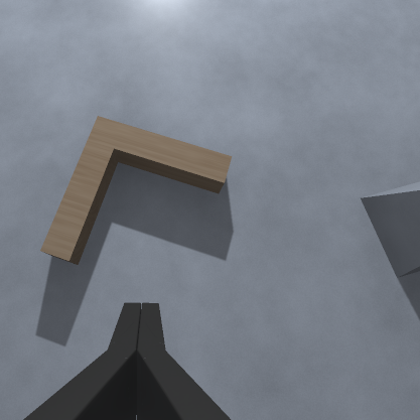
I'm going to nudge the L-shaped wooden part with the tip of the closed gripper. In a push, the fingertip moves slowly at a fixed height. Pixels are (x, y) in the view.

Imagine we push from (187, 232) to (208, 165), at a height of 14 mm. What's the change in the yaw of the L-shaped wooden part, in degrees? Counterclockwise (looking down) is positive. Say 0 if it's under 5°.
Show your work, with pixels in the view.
In the view, it goes mostly up.
The center of mass is at (125, 175).
The push's line passes right of the center of mass.
Pushing up, right of the center of mass, turns it counterclockwise.
Answer: 16
